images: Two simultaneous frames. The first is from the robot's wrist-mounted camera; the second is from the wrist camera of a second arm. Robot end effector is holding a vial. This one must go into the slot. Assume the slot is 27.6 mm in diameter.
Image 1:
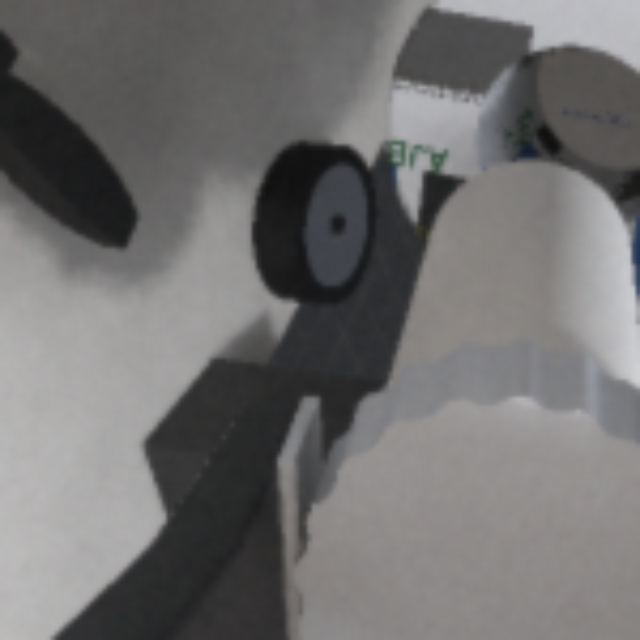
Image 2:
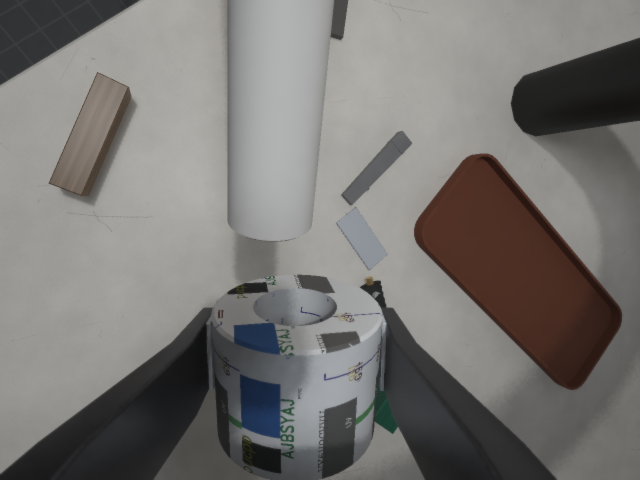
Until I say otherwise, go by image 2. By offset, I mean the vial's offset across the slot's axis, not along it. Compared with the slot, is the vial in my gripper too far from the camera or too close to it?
It's too close to the camera.

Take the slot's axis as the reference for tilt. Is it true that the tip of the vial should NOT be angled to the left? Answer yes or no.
yes

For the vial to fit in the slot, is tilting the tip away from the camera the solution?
No
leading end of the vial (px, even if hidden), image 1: [529, 257]
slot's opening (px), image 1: [572, 143]
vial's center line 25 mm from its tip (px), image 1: [524, 317]
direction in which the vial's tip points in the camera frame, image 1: [-0.01, -0.22, 0.98]
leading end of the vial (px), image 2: [270, 223]
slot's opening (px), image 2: [295, 305]
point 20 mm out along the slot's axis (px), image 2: [295, 248]
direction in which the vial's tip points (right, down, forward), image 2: [-0.09, 0.88, 0.46]
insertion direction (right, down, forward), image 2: [-0.02, 0.95, 0.30]
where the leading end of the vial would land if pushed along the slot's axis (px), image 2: [270, 308]
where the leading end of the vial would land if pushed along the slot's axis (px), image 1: [572, 200]

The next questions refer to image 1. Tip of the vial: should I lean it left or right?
Right.

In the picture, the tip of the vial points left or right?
left

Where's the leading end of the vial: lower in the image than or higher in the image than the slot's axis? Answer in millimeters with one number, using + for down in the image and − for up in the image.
+8.2
